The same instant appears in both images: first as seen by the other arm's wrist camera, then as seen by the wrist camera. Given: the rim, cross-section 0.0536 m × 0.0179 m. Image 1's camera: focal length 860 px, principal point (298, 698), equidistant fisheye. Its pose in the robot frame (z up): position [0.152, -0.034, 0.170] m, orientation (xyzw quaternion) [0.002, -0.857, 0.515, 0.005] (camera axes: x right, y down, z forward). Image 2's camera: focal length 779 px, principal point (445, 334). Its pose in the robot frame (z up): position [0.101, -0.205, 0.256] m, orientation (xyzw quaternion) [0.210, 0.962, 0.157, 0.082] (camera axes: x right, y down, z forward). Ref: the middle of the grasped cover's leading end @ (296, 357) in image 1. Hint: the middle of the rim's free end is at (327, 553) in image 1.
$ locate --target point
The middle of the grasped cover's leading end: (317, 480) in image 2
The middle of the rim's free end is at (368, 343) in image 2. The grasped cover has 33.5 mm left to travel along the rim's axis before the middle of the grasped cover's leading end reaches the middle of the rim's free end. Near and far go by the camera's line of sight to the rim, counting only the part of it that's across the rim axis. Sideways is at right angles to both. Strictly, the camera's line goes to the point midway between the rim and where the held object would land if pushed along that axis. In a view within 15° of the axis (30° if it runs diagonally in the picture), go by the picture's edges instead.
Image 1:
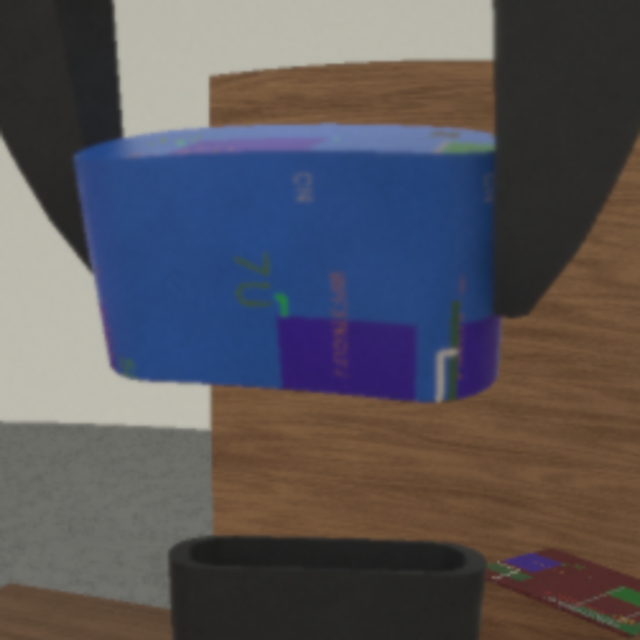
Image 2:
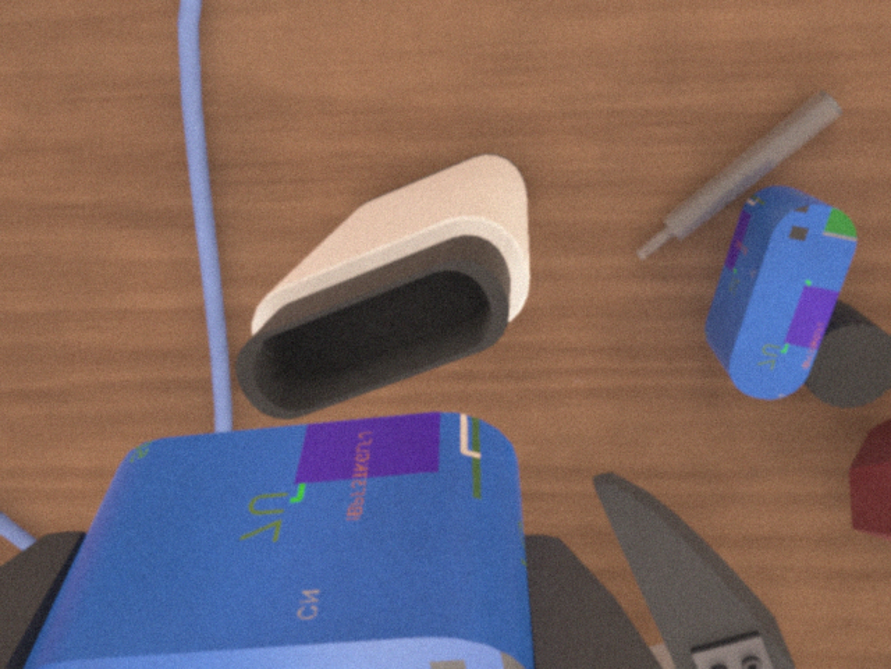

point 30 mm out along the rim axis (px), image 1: (331, 374)
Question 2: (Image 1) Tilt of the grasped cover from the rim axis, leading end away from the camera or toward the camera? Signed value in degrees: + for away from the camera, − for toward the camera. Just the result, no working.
18
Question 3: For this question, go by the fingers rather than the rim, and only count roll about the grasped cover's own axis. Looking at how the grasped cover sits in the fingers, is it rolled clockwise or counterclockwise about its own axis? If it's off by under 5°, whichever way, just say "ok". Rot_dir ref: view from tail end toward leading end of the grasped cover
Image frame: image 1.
counterclockwise
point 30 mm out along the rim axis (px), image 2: (330, 414)
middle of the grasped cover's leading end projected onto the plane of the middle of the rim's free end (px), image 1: (294, 567)
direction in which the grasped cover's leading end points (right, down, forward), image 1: [0.06, 0.70, 0.72]
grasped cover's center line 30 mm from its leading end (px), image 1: (283, 160)
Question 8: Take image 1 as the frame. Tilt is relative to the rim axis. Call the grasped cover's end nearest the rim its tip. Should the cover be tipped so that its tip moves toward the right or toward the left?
Its tip should move toward the left.
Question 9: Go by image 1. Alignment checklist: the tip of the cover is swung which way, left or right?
right
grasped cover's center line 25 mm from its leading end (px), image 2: (286, 636)
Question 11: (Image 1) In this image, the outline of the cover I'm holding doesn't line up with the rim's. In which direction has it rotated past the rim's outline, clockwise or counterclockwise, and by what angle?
Clockwise, 16°.
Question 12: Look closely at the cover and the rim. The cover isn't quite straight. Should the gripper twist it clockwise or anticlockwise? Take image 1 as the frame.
anticlockwise
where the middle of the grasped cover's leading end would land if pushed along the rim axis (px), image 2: (361, 389)
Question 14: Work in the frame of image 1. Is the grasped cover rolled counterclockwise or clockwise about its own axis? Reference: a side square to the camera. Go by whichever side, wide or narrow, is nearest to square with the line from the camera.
clockwise
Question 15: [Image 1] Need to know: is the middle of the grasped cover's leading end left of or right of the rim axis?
left
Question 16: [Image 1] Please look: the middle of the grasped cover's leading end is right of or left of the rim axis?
left
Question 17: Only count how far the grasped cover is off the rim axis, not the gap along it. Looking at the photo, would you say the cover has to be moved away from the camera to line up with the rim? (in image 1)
Yes
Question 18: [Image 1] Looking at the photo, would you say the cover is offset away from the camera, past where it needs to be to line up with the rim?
No
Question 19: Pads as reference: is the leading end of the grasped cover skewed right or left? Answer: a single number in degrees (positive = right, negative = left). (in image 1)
0
